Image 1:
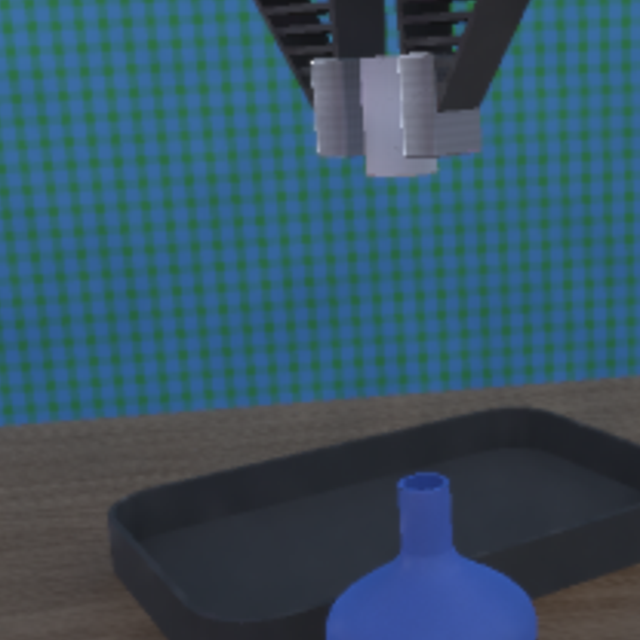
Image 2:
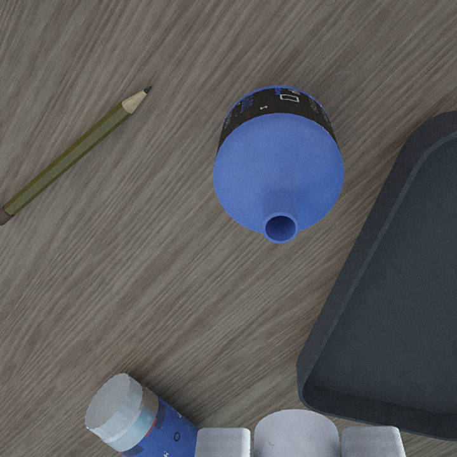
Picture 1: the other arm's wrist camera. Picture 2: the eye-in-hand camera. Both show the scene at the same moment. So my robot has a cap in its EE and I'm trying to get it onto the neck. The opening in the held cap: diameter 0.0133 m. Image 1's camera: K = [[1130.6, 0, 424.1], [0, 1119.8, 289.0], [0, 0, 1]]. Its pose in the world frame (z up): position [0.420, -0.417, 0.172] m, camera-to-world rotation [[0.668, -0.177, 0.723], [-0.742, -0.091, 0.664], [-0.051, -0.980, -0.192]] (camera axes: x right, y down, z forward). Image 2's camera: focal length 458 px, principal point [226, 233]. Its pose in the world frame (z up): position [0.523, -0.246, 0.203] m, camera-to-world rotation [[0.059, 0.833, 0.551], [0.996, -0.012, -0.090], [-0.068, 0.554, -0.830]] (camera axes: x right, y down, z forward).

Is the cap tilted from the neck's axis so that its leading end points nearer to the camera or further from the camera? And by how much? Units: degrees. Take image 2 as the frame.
0 degrees
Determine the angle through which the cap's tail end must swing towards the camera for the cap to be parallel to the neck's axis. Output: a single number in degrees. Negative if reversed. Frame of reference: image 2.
0
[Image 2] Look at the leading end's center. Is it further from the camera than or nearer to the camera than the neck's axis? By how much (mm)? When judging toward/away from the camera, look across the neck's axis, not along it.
Nearer, 0.6 mm
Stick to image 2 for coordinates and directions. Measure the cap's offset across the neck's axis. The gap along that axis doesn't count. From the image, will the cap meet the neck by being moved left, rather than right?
Yes
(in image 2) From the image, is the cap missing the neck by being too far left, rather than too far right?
No
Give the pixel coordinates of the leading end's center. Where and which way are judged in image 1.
[402, 173]
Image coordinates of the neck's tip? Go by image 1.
[423, 482]
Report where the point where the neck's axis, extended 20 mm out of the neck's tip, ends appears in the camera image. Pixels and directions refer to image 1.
[419, 402]
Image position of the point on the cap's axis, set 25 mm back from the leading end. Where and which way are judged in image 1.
[396, 62]
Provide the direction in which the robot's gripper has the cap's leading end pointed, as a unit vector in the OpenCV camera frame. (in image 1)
[0.05, 0.98, 0.19]
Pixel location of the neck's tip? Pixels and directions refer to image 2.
[280, 228]
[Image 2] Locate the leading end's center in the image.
[295, 433]
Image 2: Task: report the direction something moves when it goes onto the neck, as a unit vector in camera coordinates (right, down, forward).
[0.07, -0.55, 0.83]
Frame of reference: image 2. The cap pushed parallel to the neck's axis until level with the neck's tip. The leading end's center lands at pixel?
[282, 226]
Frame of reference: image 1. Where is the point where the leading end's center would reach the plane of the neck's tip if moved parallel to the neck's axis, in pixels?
[419, 482]
